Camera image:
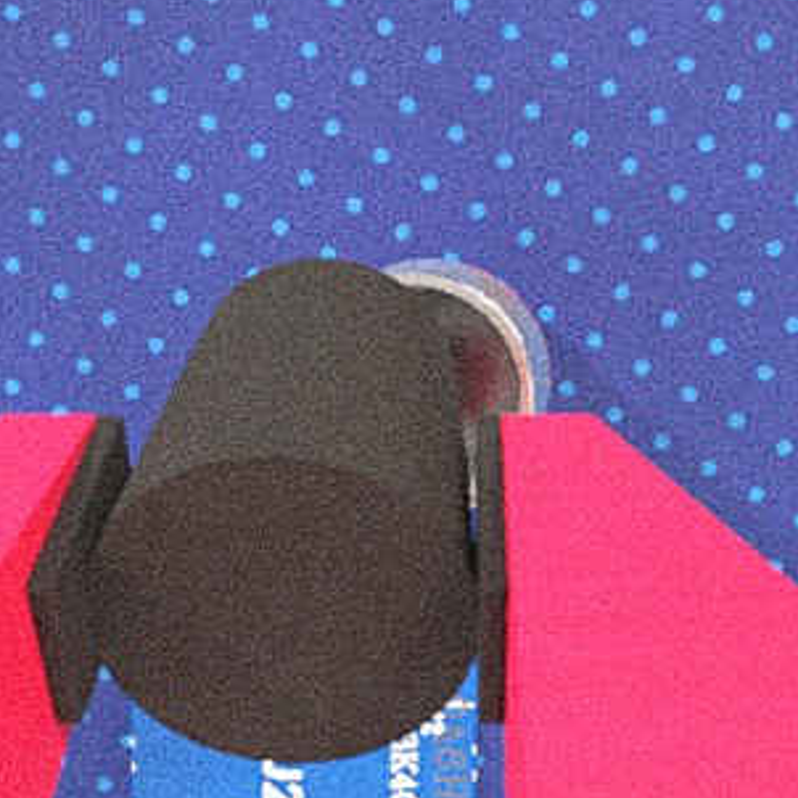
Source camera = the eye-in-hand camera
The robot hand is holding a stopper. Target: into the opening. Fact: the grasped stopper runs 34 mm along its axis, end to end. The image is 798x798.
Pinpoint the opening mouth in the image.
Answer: (407, 400)

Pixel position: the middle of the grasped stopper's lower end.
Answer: (326, 376)

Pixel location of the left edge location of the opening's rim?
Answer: (293, 400)

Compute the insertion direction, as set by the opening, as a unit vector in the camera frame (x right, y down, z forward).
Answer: [0.03, -0.13, 0.99]

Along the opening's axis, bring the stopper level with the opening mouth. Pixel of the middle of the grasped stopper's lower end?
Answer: (364, 362)

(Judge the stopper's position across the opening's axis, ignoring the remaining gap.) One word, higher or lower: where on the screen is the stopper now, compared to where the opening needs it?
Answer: higher

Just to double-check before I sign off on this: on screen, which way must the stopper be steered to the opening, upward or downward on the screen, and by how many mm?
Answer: Downward, 4.2 mm

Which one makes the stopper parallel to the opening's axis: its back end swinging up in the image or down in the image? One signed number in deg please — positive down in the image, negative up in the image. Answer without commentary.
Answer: -26

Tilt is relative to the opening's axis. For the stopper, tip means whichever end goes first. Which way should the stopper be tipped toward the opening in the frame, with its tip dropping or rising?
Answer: dropping

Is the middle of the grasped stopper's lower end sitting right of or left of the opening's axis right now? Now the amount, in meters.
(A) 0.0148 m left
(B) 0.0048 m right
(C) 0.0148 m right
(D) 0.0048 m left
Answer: D

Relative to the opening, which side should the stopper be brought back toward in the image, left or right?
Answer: Right

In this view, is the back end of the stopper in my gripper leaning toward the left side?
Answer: No

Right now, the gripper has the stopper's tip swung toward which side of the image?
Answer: Left

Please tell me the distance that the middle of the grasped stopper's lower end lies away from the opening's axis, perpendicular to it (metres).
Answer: 0.0064 m
